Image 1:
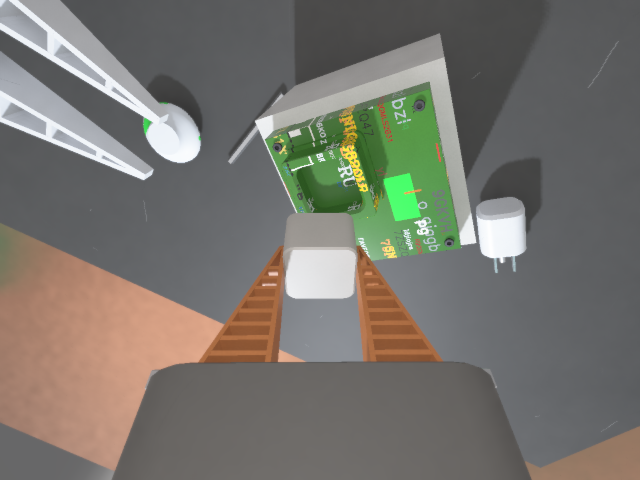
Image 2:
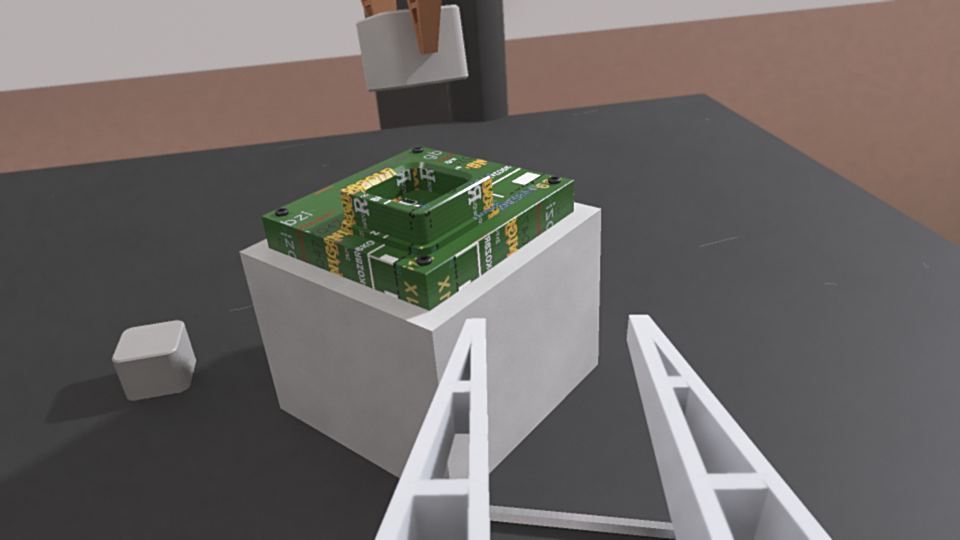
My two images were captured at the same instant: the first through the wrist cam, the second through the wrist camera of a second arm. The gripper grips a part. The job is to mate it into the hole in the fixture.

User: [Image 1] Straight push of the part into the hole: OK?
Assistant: Not yet. Swing the part's rear end 14 deg to the left, pivoting on its leading end. Turn it 21 deg anticlockwise, as seen from its rear end. Move the part 5 mm to the left and 5 mm nearer to the camera. Then slide it straight in.

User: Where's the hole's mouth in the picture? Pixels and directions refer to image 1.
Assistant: (328, 190)

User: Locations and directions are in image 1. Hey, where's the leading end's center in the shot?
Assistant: (320, 238)

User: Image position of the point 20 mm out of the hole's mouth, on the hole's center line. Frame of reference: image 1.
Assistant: (319, 210)

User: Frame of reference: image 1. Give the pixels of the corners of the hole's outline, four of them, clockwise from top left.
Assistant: (292, 170), (347, 156), (364, 209), (313, 219)

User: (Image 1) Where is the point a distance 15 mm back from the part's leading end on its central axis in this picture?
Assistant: (320, 261)

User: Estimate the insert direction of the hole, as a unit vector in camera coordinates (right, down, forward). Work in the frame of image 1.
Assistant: [0.23, -0.58, 0.78]

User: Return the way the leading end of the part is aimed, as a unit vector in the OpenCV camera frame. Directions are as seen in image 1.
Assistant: [0.00, -0.64, 0.77]

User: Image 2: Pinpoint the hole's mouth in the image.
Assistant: (416, 182)

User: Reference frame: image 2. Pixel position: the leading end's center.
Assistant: (417, 85)

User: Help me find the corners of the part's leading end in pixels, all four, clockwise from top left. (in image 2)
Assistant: (366, 92), (435, 82), (470, 78), (396, 89)

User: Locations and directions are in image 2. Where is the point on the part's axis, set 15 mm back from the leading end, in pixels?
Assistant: (410, 38)

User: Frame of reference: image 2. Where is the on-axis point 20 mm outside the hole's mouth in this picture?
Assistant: (409, 126)

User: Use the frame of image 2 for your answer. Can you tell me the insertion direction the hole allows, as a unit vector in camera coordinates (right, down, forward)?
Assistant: [0.07, 0.87, 0.49]

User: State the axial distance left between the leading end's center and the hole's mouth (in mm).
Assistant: 32

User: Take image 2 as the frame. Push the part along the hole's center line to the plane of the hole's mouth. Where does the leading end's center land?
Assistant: (427, 175)

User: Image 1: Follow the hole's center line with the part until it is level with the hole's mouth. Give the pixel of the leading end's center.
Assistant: (334, 201)

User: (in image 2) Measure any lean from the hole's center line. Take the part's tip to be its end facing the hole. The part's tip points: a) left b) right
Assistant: b

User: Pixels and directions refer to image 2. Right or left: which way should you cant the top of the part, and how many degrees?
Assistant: Right, 3 degrees
